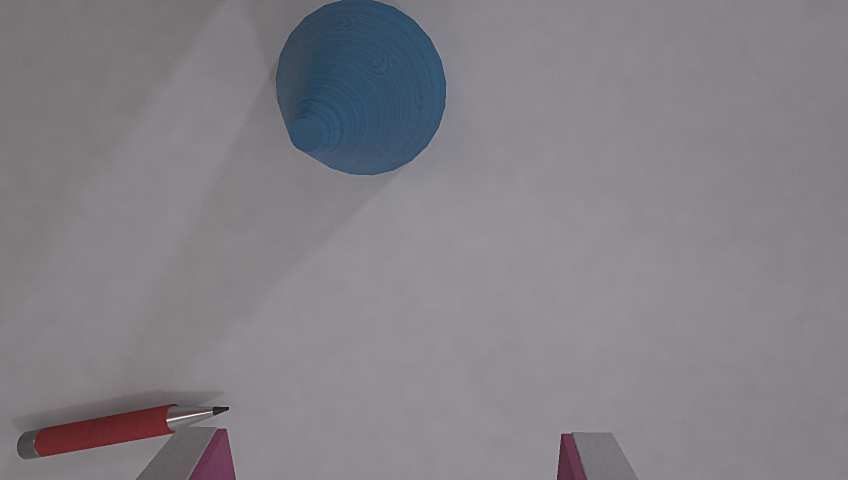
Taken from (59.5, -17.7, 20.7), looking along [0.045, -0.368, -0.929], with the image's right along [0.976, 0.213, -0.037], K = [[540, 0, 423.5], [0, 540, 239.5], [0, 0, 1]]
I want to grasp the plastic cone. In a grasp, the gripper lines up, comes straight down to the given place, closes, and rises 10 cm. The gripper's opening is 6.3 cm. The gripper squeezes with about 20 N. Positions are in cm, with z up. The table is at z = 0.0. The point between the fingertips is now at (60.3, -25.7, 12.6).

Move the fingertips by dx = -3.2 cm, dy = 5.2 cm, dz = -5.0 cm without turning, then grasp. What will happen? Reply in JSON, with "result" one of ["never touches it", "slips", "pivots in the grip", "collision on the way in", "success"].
{"result": "success"}

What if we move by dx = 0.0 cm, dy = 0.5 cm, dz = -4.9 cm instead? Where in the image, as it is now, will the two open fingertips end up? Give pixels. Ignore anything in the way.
(299, 316) and (528, 317)

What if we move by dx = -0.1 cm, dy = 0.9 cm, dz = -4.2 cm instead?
(292, 315) and (533, 316)

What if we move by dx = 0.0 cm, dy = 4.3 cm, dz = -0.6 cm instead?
(266, 253) and (626, 254)

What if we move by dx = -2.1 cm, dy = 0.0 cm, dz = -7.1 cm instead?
(249, 280) and (448, 281)

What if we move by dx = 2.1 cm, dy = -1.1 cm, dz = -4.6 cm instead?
(363, 385) and (587, 387)

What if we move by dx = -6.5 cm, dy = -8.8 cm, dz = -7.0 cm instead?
(110, 465) and (277, 468)

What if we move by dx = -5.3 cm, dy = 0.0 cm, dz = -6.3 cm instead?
(136, 270) and (344, 271)
